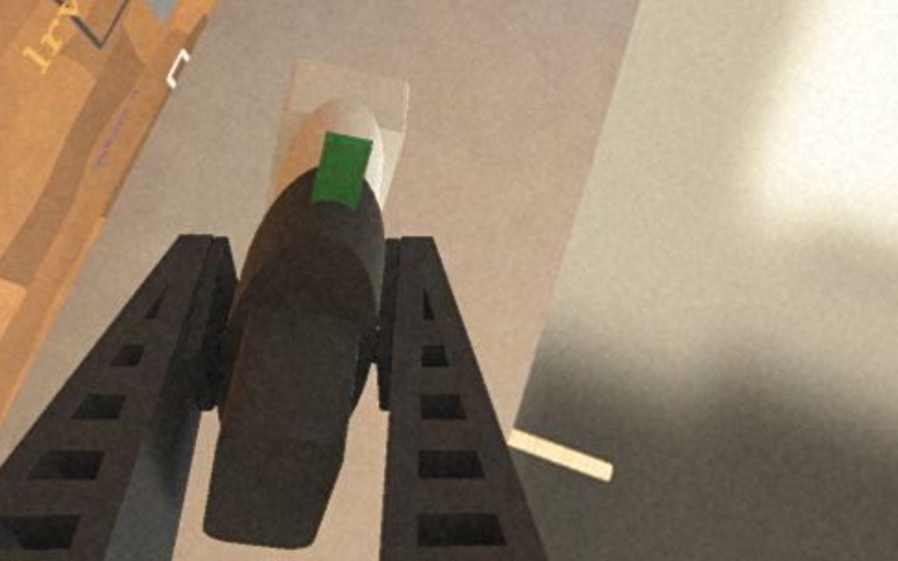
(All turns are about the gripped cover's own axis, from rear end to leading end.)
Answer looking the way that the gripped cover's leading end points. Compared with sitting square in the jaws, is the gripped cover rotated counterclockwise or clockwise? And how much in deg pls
13.2 degrees clockwise
